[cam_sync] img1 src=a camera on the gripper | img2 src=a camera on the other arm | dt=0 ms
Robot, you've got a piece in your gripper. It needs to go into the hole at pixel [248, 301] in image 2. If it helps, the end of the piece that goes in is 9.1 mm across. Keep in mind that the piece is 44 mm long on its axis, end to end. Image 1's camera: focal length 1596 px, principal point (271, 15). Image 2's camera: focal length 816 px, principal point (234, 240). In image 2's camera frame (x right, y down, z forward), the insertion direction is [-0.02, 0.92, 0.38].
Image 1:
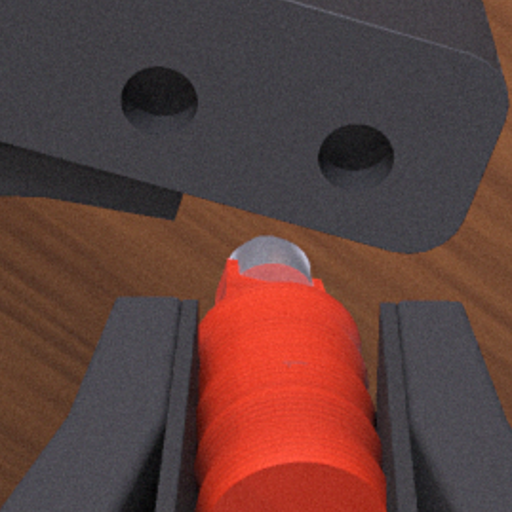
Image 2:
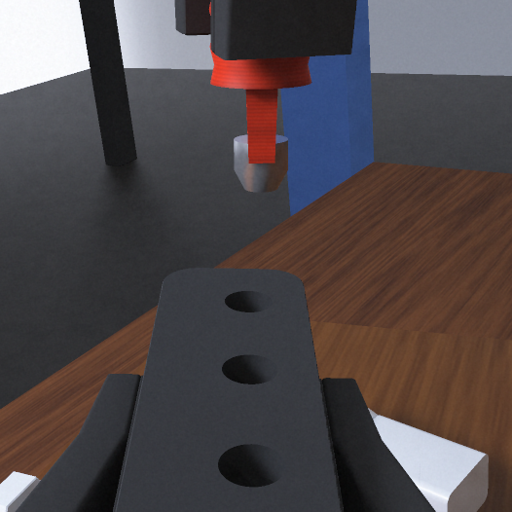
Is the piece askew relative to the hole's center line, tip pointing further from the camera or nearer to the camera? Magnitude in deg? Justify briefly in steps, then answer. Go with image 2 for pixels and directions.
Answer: Tip at (261, 188)
20 mm back along its center line: (261, 68)
If it were straight, that would be at (264, 70)
The difference has a component of 1.7 px further from the camera
At about 1.14 px/mm, that's 1.7 / 1.14 = 1.5 mm
Its back end leans asin(1.5 / 20) = 4° that way, so its tip points nearer to the camera
So: 4° nearer
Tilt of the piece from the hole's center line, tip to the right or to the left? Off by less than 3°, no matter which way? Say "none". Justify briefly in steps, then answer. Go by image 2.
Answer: Tip at (261, 188)
20 mm back along its center line: (261, 68)
If it were straight, that would be at (264, 70)
The difference has a component of 3.8 px to the left
At about 6.18 px/mm, that's 3.8 / 6.18 = 0.6 mm
Its back end leans asin(0.6 / 20) = 2° that way, so its tip points to the right
So: none
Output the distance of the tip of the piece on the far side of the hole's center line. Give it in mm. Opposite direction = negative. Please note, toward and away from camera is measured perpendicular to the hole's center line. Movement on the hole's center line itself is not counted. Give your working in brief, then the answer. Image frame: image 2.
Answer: Image 2: tip at (261, 188), hole at (248, 301)
Image 1: tip at (265, 258), hole at (356, 158)
Let g be the gap along the axis, d the offset away from image 2's camera, and s the offset to the right in image 2
s ≈ 1.6 mm
In image 2 it looks 19.3 mm out along the axis: 0.89 g + 0.45 d = 19.3
In image 1 it looks -10.4 mm across the axis (right is positive): 0.92 d - 0.4 s = -10.4
Solving: g = 27.0 mm, d = -10.6 mm
So: -10.6
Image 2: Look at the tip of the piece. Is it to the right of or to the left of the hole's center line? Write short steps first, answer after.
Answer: Tip at (261, 188), hole at (248, 301)
Gap along the axis ≈ 26.8 mm
Pushed straight in, it lands at (256, 327)
Its miss has a component of 8.7 px to the right
Scale that way ≈ 5.3 px/mm
Offset = 8.7 / 5.3 = 1.6 mm
So: right
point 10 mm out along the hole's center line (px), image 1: (358, 197)
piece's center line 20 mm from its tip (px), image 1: (278, 367)
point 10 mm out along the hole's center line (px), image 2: (249, 254)
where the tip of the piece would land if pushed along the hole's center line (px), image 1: (270, 143)
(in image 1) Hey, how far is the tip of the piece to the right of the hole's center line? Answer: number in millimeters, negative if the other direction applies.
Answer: -10.5
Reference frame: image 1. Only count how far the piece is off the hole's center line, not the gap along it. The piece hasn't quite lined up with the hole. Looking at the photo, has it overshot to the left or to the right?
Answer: It has overshot to the left.
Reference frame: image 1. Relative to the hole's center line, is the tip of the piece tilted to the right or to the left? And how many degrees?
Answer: 5° left
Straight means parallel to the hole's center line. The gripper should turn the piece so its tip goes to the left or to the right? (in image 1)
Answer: So the tip goes to the right.
